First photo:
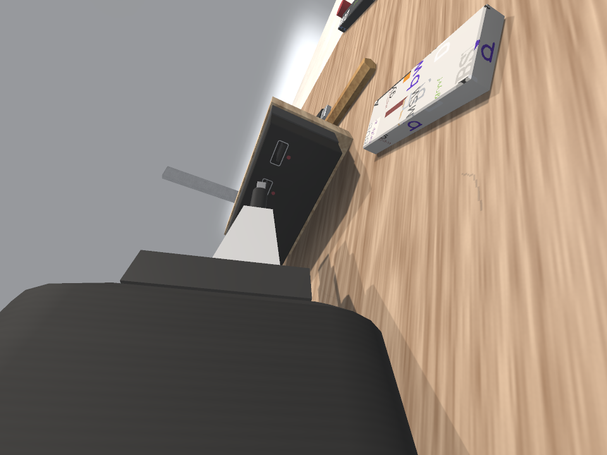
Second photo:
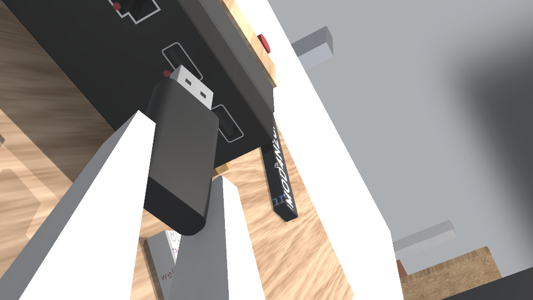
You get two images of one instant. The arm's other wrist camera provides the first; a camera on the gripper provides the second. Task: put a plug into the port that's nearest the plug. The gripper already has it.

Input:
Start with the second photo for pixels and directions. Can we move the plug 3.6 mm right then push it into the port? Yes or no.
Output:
No. That move goes the wrong way. Turn the plug 14.0° clockwise, as seen from its tail end. Move the plug 3.6 mm left. Then slide it straight in.
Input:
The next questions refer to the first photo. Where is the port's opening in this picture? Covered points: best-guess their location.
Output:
[264, 189]
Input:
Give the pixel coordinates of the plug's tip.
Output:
[260, 191]
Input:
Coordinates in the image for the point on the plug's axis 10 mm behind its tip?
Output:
[259, 201]
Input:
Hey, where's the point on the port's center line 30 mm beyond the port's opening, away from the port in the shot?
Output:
[260, 219]
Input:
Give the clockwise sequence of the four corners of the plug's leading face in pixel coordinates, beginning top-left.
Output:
[257, 181], [266, 182], [263, 201], [255, 200]
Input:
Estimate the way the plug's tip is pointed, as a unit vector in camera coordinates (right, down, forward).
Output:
[-0.05, -0.59, 0.81]
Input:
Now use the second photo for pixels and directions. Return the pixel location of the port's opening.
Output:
[182, 64]
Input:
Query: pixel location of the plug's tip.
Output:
[192, 83]
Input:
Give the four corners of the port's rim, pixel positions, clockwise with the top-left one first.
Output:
[162, 51], [177, 42], [202, 77], [187, 85]
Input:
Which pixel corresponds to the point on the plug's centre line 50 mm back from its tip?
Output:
[165, 201]
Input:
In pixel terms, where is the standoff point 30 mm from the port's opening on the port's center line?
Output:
[170, 121]
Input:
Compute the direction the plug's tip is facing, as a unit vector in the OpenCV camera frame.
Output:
[0.00, -0.57, 0.82]
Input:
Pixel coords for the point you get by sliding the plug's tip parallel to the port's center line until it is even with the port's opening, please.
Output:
[195, 68]
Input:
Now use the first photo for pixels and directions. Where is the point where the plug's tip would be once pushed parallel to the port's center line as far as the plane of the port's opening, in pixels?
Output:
[262, 184]
